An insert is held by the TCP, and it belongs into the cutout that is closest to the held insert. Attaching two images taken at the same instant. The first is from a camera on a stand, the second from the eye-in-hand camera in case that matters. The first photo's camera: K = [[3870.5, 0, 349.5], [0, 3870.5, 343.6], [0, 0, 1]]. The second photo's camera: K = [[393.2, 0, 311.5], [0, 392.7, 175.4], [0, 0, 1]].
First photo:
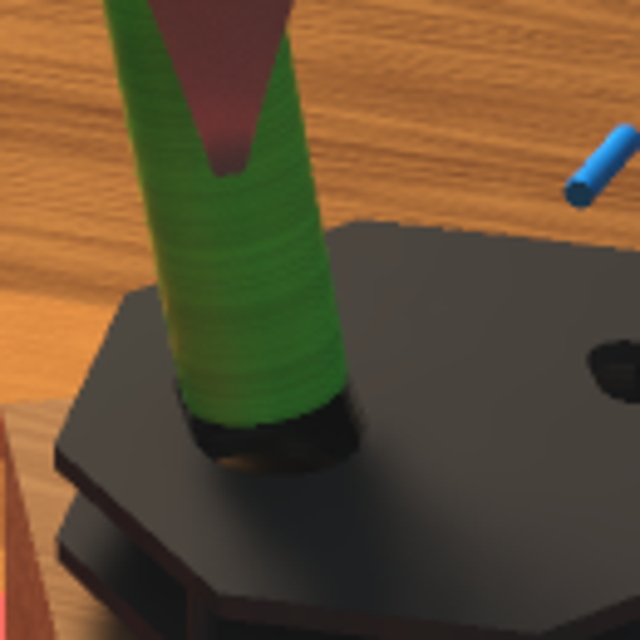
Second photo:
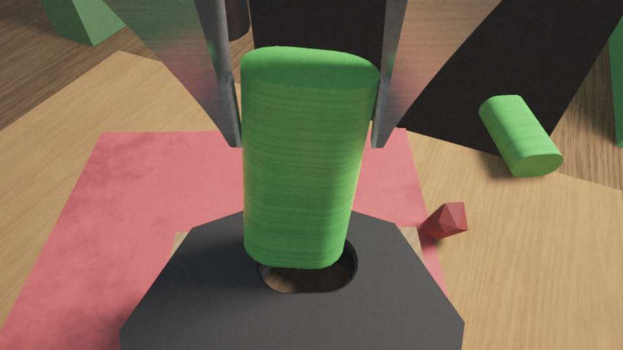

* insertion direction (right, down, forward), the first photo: [-0.02, 0.85, 0.52]

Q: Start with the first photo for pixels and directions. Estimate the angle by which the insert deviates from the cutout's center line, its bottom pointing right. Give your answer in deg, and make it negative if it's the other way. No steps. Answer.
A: 10.3

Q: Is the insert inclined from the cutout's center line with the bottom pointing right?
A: yes
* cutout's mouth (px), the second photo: [307, 260]
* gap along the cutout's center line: 11 mm
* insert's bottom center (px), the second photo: [293, 240]

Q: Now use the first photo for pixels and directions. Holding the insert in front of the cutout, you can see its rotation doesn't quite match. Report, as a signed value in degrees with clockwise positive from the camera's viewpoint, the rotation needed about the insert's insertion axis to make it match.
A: -2.2 degrees

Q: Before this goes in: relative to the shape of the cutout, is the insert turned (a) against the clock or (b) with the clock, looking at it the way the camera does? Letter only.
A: b
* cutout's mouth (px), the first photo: [271, 405]
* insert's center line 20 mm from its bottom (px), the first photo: [239, 256]
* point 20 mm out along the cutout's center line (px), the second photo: [306, 234]
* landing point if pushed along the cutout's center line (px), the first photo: [259, 423]
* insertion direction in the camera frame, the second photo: [0.01, 0.66, 0.75]
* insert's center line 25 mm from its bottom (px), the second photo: [298, 194]

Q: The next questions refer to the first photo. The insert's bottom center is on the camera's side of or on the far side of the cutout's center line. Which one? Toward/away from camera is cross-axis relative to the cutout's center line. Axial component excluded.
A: camera's side

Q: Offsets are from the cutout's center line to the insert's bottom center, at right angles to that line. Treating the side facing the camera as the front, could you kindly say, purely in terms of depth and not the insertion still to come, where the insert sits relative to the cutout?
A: In front of it
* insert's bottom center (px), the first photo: [260, 365]
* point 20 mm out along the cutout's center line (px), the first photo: [272, 301]

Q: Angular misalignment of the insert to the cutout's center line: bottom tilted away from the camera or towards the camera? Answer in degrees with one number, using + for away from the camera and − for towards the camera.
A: -4.0

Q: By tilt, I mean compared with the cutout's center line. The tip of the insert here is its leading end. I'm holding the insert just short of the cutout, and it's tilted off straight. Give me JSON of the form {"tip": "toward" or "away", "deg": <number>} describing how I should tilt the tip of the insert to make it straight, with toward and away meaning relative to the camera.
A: {"tip": "away", "deg": 4.0}
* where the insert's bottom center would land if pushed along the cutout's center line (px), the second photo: [295, 255]

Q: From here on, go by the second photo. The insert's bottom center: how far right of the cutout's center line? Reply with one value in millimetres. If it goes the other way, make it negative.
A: -5

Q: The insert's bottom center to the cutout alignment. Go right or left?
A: right
